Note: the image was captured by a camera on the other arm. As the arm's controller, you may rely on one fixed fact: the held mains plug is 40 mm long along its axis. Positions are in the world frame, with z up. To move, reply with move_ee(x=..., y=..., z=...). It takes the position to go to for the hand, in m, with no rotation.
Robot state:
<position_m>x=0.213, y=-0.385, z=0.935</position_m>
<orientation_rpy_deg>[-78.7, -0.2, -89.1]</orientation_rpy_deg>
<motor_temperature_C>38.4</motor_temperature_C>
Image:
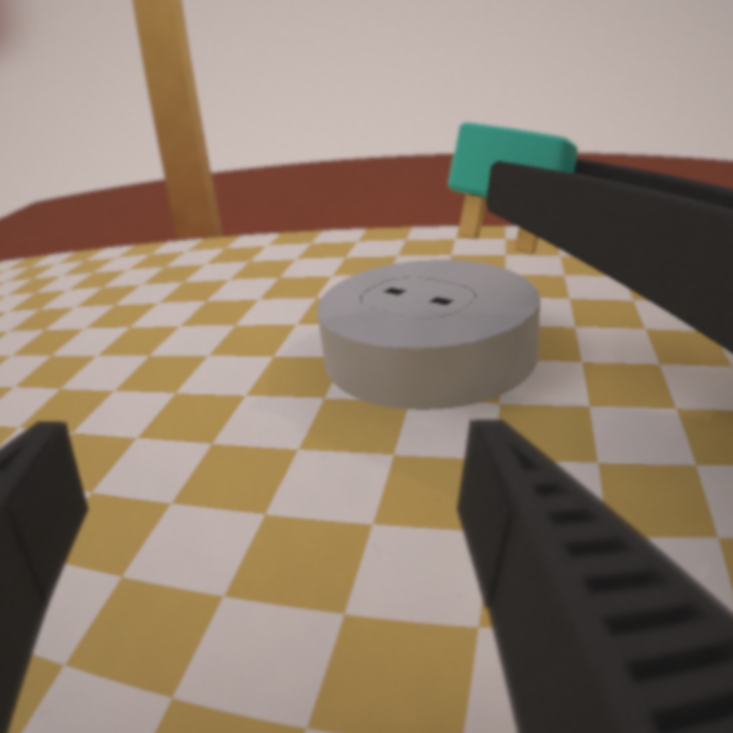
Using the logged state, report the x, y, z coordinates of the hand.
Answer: x=0.213, y=-0.385, z=0.935
